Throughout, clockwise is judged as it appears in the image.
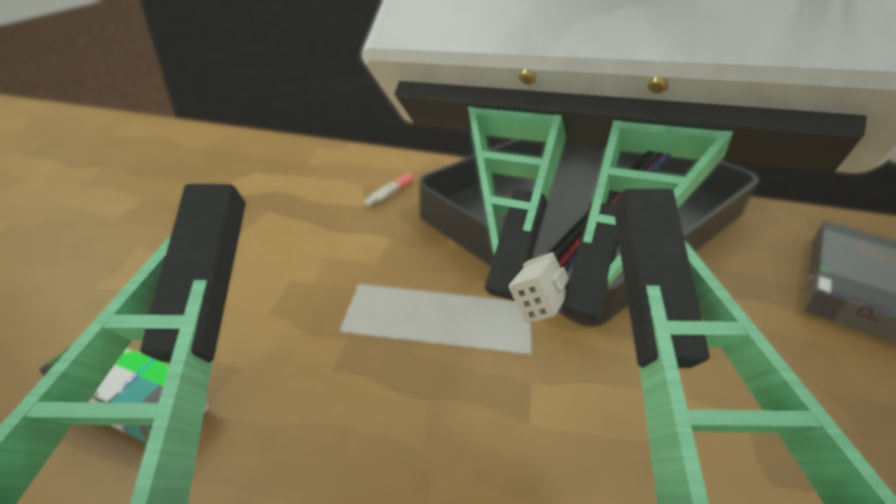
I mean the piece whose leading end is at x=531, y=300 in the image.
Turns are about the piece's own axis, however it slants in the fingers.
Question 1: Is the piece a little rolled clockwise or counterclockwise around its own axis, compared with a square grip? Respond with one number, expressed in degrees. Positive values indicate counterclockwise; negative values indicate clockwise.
31
